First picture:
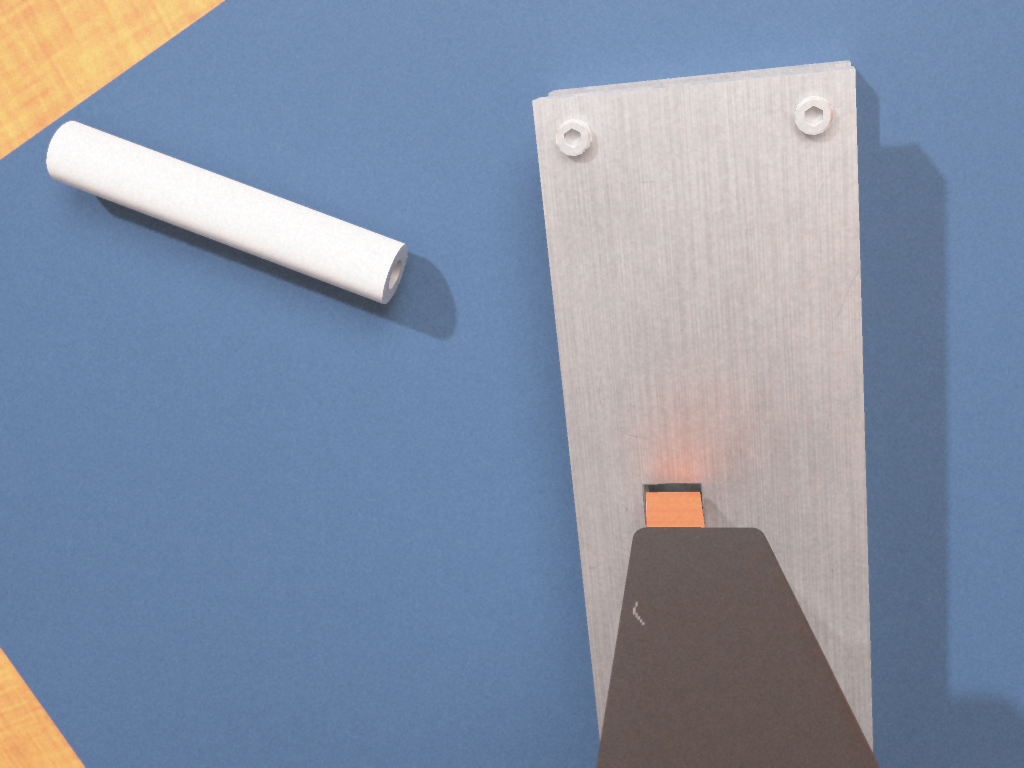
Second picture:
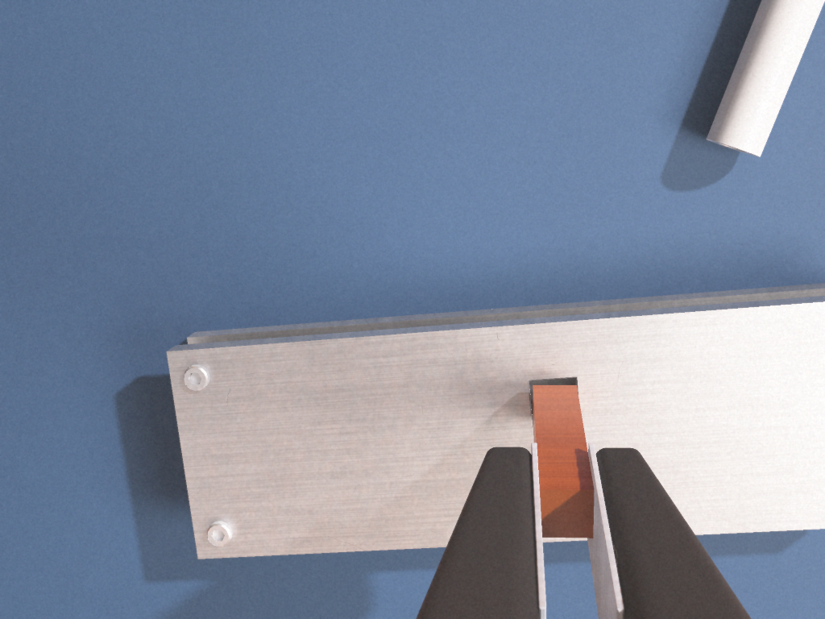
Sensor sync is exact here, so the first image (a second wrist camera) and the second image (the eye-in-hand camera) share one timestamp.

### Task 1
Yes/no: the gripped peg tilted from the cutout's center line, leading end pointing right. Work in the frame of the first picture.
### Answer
No
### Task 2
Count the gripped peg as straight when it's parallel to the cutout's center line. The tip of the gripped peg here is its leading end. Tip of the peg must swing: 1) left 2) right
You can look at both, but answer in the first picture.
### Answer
2
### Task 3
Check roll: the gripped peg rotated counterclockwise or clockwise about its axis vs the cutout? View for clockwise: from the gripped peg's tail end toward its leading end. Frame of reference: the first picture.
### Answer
Clockwise
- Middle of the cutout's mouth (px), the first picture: [674, 510]
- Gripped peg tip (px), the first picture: [672, 516]
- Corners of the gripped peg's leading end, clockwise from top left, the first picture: [646, 492], [700, 492], [699, 540], [646, 540]
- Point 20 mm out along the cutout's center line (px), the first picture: [660, 571]
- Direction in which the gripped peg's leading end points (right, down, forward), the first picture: [0.10, -0.32, 0.94]
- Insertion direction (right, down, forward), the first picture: [0.22, -0.32, 0.92]
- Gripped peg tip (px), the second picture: [554, 405]
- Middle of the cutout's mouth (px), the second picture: [554, 401]
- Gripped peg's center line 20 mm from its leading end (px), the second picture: [559, 454]
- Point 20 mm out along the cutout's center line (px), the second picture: [559, 436]
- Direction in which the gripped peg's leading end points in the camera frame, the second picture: [0.10, -0.32, 0.94]
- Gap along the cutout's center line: 2.1 mm
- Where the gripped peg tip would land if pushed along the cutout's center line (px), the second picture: [554, 401]
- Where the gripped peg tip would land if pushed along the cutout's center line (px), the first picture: [674, 510]
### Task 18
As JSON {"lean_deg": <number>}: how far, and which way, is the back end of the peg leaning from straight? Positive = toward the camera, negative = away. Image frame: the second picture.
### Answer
{"lean_deg": -7}
